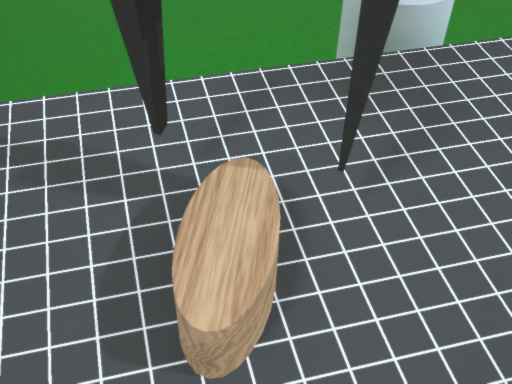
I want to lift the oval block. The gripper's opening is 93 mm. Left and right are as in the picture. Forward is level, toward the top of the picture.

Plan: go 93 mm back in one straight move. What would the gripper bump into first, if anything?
Nothing
